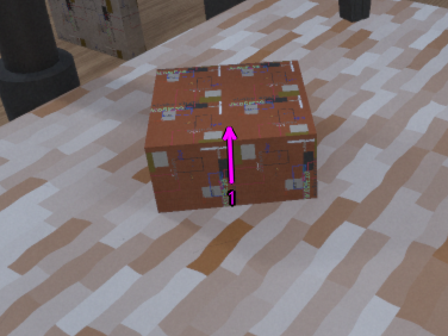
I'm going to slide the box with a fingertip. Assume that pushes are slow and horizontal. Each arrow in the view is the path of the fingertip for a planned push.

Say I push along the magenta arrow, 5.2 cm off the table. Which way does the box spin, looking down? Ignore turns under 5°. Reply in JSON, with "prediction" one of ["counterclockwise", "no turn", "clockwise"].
{"prediction": "no turn"}
